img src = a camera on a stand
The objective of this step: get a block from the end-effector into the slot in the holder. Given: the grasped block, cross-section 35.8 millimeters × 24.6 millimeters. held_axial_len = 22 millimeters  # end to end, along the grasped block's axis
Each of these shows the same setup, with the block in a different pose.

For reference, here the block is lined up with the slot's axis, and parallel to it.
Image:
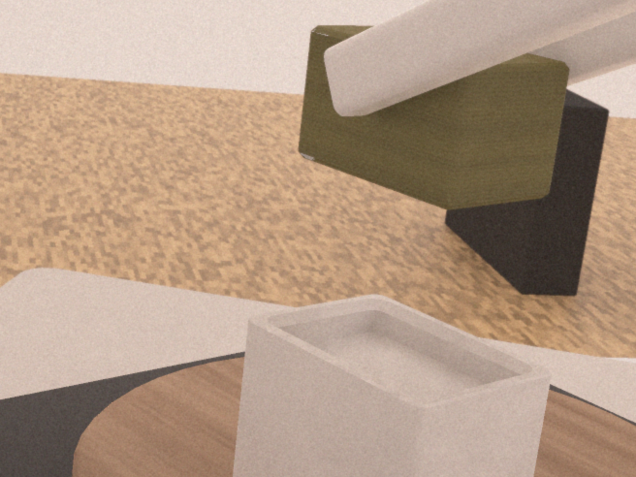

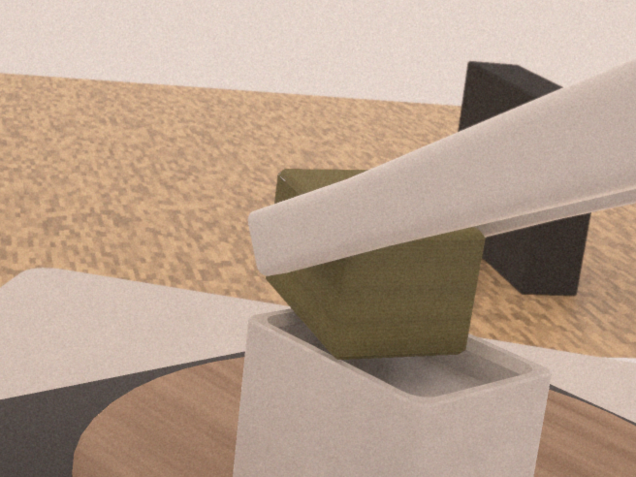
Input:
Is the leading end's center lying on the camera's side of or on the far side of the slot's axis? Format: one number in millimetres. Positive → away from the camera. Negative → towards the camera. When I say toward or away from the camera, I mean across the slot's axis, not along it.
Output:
8.0
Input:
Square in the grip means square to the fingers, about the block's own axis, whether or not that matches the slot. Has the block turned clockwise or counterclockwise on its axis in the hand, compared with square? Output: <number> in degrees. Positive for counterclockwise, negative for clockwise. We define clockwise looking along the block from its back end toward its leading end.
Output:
-20.0
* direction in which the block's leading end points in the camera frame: [-0.12, 0.93, 0.35]
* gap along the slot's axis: 1.1 mm

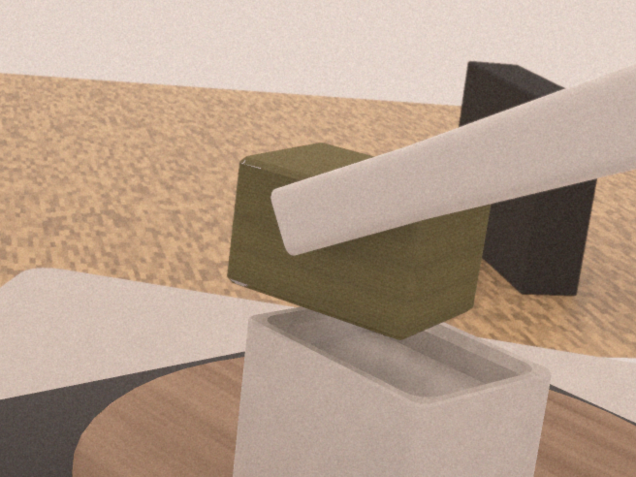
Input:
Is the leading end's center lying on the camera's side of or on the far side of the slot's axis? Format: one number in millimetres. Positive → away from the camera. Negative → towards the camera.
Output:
0.8
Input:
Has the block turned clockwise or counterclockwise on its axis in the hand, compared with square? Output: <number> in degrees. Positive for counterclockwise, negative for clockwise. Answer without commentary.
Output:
0.0
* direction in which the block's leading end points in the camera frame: [-0.13, 0.94, 0.31]
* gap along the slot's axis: 6.9 mm
